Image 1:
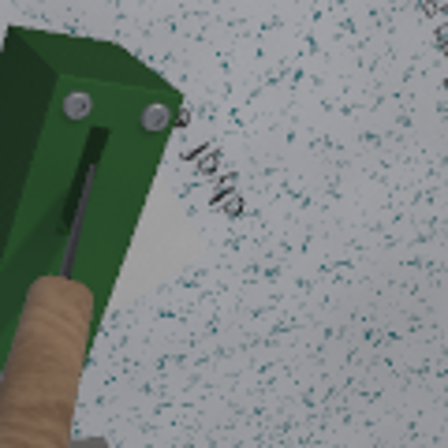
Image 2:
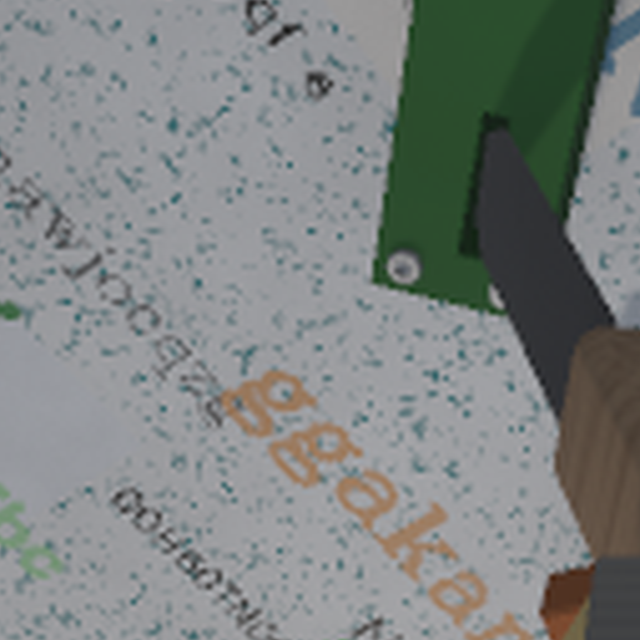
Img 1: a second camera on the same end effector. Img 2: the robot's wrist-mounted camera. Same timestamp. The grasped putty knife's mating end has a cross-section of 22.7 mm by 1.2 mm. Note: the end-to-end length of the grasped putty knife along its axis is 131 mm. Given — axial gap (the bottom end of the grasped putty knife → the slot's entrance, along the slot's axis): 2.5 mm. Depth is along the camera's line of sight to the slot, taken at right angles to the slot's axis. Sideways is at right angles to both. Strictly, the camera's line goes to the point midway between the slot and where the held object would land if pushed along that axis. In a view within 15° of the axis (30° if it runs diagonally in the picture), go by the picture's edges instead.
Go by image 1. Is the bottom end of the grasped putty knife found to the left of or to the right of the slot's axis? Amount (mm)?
3 mm left
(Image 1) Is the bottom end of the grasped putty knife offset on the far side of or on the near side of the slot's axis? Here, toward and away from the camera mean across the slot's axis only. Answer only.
far side
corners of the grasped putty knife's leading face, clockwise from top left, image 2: (487, 134), (491, 134), (479, 215), (476, 215)
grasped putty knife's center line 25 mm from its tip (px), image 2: (518, 243)
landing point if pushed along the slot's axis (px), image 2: (486, 170)
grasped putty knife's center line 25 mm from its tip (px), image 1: (72, 241)
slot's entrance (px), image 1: (83, 183)
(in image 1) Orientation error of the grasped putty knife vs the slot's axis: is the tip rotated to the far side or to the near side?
far side
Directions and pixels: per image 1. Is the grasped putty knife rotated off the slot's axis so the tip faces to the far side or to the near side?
far side
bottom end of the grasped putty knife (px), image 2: (483, 175)
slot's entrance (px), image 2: (483, 188)
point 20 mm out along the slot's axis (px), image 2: (459, 235)
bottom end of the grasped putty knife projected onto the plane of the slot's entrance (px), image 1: (78, 197)
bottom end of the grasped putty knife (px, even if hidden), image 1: (82, 201)
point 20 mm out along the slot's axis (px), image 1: (113, 220)
